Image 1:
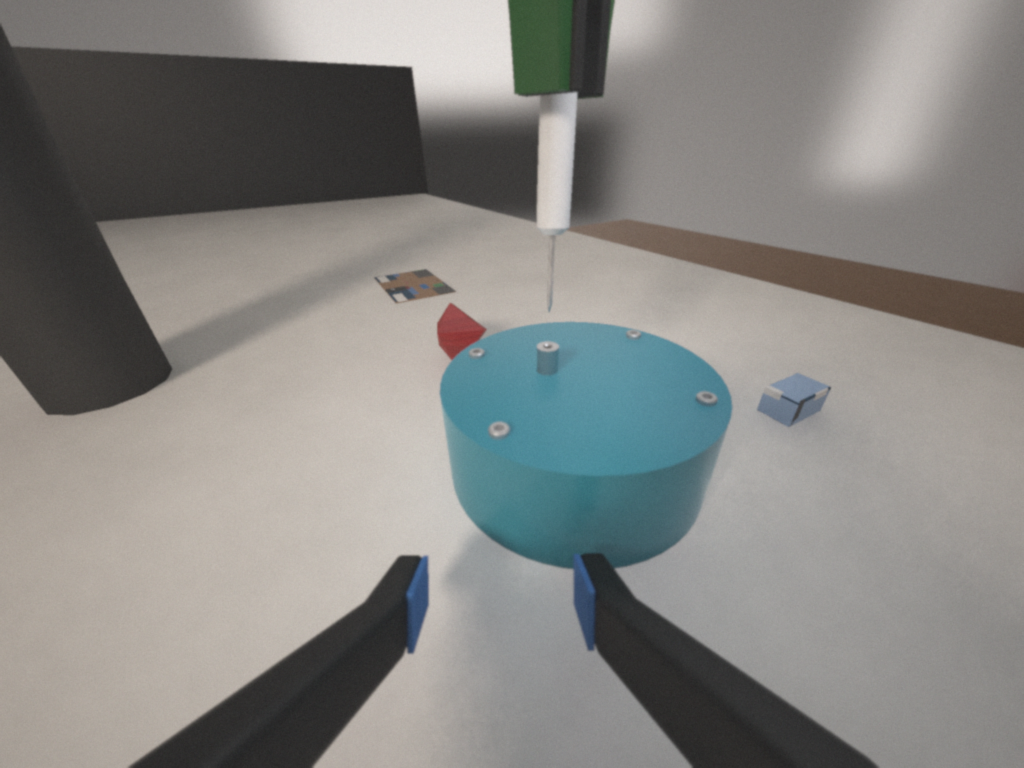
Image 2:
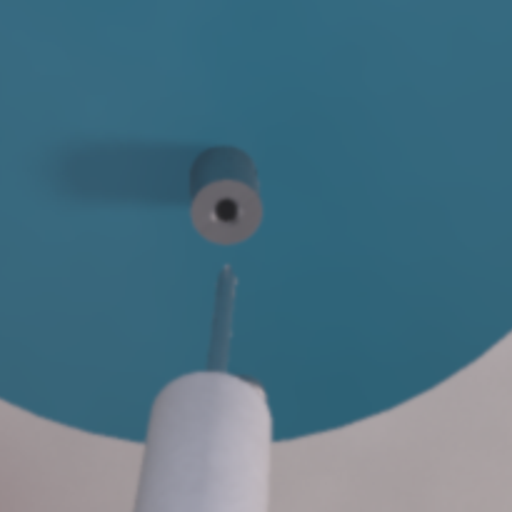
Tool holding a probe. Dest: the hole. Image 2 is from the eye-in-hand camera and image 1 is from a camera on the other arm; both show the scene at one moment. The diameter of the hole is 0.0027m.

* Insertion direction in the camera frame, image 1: [0.03, 0.85, 0.53]
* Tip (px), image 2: (228, 265)
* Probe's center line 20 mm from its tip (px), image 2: (216, 374)
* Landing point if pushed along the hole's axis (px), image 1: (548, 345)
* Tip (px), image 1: (549, 312)
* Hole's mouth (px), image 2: (226, 212)
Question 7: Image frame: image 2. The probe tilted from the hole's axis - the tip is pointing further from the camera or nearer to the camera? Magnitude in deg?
1° nearer
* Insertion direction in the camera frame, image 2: [0.00, -0.40, 0.92]
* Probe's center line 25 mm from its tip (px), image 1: (552, 234)
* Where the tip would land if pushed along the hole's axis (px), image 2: (223, 212)
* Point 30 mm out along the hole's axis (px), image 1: (549, 261)
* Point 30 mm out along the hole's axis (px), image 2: (240, 354)
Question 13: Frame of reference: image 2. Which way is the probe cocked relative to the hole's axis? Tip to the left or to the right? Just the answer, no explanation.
Right
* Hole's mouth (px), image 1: (547, 346)
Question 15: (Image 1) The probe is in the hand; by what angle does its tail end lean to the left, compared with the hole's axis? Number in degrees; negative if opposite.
-1
